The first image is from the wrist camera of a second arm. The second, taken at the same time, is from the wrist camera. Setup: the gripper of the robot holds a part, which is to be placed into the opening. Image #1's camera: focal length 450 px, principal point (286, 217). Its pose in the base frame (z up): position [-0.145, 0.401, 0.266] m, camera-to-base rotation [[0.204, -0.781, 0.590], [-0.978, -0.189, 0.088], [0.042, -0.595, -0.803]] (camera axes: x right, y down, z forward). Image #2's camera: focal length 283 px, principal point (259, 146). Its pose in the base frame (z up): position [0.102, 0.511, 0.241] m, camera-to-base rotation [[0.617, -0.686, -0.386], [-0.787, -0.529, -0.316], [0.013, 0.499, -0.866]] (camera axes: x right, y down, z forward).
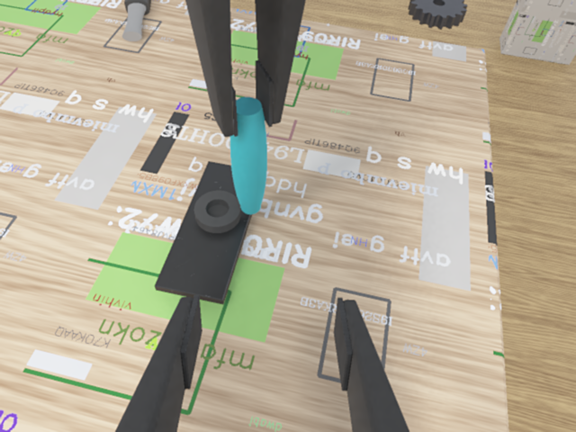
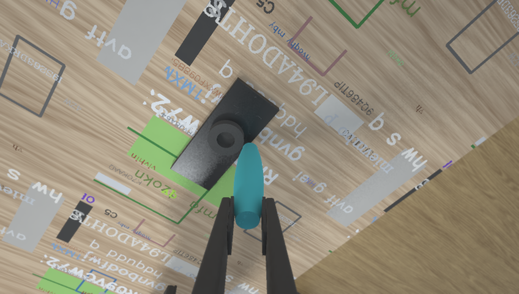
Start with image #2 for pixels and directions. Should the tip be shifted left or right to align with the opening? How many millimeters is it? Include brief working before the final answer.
Tip at (250, 149), opening at (225, 140)
Gap along the axis ≈ 0.5 mm
Pushed straight in, it lands at (250, 148)
Its miss has a component of 25.2 px right
Scale that way ≈ 1.32 px/mm
Offset = 25.2 / 1.32 = 19.1 mm
Answer: 19.1 mm left
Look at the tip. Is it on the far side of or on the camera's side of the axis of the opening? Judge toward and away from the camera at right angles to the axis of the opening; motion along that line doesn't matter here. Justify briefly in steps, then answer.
Image #2: tip at (250, 149), opening at (225, 140)
Image #1: tip at (250, 206), opening at (217, 208)
Let g be the gap along the axis, d the offset away from image #2's camera, and s the offset to the right in image #2
s ≈ 19.1 mm
In image #2 it looks 3.2 mm out along the axis: 0.49 g + 0.87 d - 0.08 s = 3.2
In image #1 it looks -1.8 mm out along the axis: 0.62 g - 0.78 d + 0.1 s = -1.8
Solving: g = 0.5 mm, d = 5.2 mm
Answer: Far side
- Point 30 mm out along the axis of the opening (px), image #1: (212, 173)
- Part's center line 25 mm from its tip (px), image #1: (249, 178)
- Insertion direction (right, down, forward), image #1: [-0.04, 0.59, 0.80]
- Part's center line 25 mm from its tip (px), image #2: (249, 167)
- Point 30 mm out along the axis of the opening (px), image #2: (221, 161)
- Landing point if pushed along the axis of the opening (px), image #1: (250, 207)
